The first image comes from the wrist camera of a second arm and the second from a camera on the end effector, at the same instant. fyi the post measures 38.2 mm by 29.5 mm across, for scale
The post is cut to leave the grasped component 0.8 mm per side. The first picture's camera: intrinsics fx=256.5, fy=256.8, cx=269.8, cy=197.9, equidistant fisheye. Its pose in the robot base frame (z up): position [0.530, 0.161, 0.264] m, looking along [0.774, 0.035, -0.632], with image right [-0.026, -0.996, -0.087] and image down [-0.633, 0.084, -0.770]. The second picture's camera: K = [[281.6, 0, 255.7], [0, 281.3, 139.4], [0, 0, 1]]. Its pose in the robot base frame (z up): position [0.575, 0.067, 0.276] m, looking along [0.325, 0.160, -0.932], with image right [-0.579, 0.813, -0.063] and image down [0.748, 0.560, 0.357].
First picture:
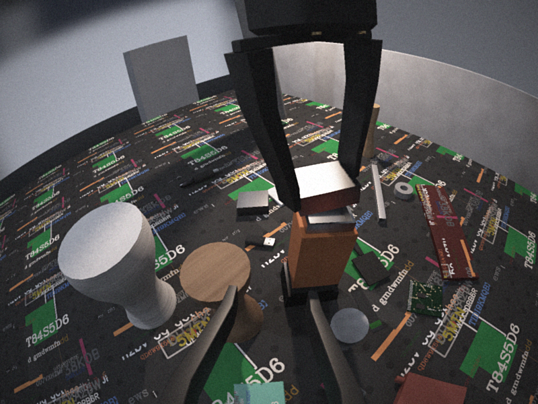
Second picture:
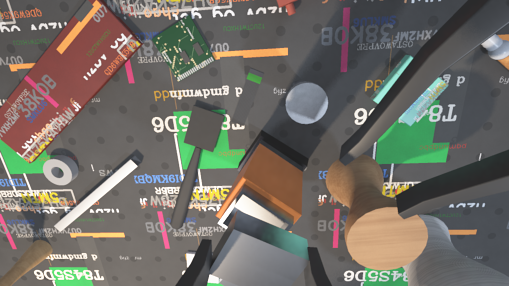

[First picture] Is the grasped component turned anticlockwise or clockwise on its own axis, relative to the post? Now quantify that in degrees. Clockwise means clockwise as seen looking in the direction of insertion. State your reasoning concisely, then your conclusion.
Across its leading end, its midline runs from (293, 201) to (349, 189)
Matched to the post, that would run from (293, 199) to (350, 191)
So it's rolled about 6° anticlockwise
Answer: anticlockwise, 6°
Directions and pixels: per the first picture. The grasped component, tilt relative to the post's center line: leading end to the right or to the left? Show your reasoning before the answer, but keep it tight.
Leading end at (322, 195)
10 mm back along its center line: (322, 184)
If it were straight, that would be at (324, 184)
The difference has a component of 2.2 px to the left
At about 1.4 px/mm, that's 2.2 / 1.4 = 1.6 mm
Its tail end leans asin(1.6 / 10) = 9° that way, so its leading end points to the right
Answer: right
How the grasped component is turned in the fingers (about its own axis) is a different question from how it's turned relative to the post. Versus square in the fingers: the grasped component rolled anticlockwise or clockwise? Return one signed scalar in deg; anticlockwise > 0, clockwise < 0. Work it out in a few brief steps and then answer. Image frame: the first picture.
Across its leading end, its midline runs from (293, 201) to (349, 189)
Square in the fingers, that would run from (299, 208) to (342, 183)
So it's rolled about 23° clockwise
Answer: -23
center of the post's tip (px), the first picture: (327, 210)
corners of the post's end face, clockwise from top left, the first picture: (300, 199), (345, 197), (356, 222), (307, 225)
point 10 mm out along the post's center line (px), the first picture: (330, 200)
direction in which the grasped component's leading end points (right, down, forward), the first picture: [0.12, 0.79, 0.61]
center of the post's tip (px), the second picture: (254, 224)
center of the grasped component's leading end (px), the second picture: (259, 245)
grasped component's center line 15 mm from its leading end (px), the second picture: (257, 266)
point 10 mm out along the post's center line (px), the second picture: (251, 233)
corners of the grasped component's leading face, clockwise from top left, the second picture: (237, 209), (306, 239), (278, 277), (213, 251)
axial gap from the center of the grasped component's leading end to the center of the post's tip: 14.0 mm
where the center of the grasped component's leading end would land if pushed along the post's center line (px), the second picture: (262, 230)
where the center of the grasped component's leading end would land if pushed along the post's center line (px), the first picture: (319, 209)
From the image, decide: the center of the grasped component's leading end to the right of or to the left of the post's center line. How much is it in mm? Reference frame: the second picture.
right, 5.8 mm
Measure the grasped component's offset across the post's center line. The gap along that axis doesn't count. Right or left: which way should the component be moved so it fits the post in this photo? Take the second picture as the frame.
left
